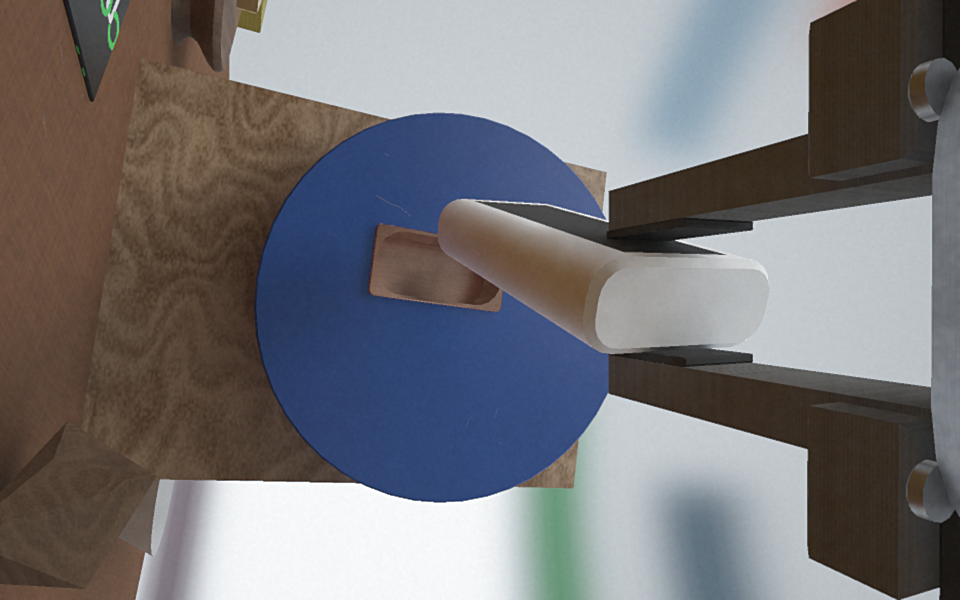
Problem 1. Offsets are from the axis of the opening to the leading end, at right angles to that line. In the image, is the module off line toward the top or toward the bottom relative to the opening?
Toward the top

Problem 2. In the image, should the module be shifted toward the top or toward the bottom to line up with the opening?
Toward the bottom

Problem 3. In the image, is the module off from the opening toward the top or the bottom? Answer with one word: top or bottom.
top

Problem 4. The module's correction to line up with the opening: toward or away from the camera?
Toward

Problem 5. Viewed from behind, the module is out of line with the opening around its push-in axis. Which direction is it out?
Counterclockwise

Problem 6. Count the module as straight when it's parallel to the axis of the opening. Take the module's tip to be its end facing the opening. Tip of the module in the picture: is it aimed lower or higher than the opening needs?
higher

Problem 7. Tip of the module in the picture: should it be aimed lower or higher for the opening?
lower

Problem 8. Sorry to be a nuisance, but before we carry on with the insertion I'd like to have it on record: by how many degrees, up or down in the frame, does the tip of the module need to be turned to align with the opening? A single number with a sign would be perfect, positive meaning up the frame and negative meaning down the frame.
-17°
